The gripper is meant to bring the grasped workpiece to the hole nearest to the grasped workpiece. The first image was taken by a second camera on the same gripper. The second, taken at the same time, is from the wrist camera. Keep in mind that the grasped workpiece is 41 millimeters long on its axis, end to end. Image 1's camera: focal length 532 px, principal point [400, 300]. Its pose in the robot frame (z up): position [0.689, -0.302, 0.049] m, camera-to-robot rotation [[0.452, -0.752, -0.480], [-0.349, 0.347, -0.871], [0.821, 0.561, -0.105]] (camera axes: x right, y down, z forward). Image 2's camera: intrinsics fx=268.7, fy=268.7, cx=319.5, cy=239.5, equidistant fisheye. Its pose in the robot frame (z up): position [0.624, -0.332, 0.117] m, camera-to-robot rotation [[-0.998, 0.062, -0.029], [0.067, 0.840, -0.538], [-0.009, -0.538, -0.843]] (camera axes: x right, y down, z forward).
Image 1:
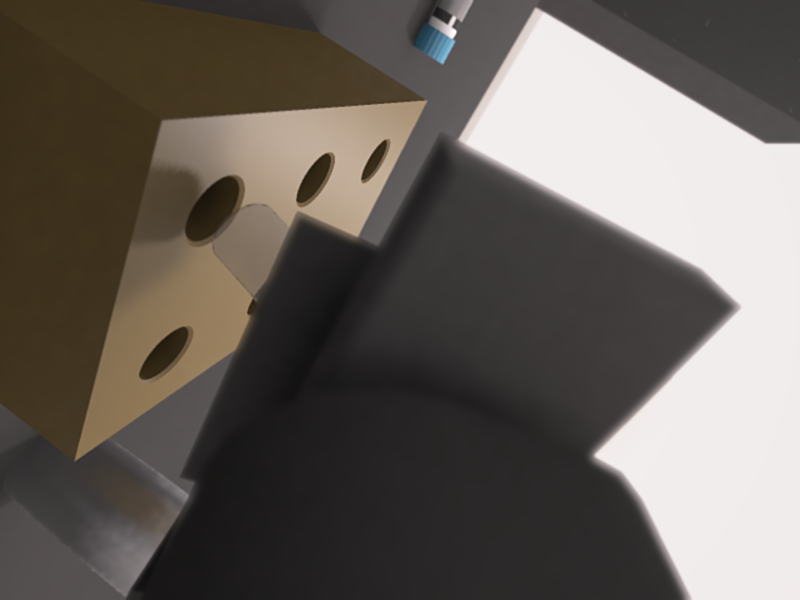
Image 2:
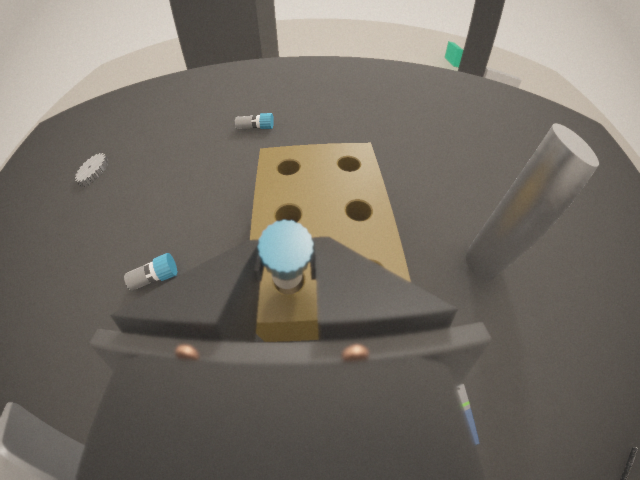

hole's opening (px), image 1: [216, 211]
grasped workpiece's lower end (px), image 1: [241, 228]
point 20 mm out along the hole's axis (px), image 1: [298, 268]
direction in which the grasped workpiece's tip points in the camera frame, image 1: [-0.68, -0.69, 0.24]
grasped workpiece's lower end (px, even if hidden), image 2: [286, 274]
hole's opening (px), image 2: [288, 279]
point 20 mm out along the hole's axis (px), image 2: [283, 260]
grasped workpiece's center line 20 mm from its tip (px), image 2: [286, 262]
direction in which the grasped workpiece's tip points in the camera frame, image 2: [-0.11, 0.35, 0.93]
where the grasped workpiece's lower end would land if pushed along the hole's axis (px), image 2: [288, 280]
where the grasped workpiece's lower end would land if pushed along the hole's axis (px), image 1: [216, 211]

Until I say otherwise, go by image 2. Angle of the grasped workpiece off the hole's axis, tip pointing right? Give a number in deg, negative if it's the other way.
-3

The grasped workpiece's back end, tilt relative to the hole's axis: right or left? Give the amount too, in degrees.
3 degrees right

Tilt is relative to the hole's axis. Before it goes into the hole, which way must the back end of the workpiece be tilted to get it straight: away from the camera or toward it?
The back end must be tilted 13° away from the camera.

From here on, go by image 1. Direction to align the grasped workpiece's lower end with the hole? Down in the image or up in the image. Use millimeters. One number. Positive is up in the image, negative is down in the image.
0.0
